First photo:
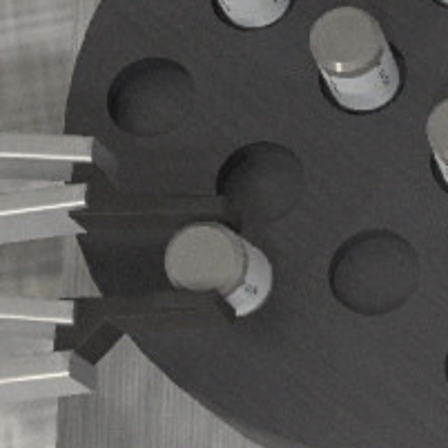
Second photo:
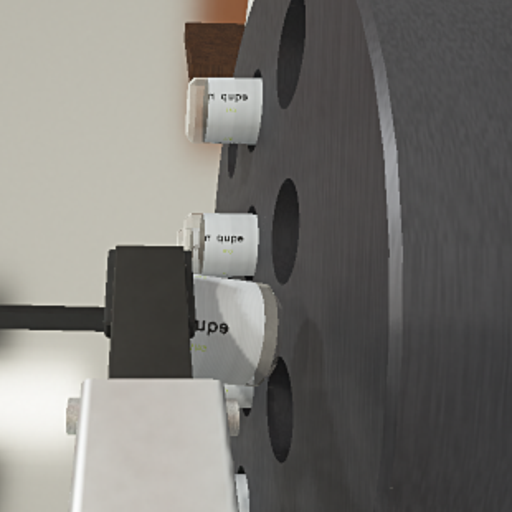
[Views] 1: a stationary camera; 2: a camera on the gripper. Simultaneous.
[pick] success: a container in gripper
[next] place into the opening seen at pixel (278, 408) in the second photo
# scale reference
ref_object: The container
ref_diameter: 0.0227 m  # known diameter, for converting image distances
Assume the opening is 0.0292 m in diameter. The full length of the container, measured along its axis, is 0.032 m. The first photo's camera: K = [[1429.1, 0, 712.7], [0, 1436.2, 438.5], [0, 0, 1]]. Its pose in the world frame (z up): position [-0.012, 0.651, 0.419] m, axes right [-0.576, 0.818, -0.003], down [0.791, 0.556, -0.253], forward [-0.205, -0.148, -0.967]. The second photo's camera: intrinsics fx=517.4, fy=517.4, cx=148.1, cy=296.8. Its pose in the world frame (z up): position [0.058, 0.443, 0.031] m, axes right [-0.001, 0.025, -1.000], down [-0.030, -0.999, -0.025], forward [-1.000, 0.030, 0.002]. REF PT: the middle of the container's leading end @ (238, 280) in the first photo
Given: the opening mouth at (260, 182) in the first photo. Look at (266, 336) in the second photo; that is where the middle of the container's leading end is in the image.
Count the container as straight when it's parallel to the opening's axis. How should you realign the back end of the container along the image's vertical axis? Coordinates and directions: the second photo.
Tilt it down
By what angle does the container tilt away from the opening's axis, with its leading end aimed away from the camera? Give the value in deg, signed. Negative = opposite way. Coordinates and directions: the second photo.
8
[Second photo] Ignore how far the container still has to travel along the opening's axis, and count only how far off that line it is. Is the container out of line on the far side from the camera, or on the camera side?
On the camera side, 33.2 mm.
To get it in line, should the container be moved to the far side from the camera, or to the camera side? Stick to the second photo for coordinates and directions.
To the far side from the camera, 33.2 mm.
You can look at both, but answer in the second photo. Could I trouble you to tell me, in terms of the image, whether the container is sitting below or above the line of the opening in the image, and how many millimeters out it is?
Above, 17.6 mm
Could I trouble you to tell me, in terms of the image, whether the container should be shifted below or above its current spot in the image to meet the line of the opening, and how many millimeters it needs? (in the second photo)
Below, 17.6 mm
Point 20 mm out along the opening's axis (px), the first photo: (240, 155)
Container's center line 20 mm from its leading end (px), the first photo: (216, 267)
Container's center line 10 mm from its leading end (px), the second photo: (222, 330)
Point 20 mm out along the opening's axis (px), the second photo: (207, 406)
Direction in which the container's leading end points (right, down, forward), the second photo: [0.98, 0.12, 0.13]
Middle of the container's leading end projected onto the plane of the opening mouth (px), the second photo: (315, 337)
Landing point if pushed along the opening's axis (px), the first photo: (250, 293)
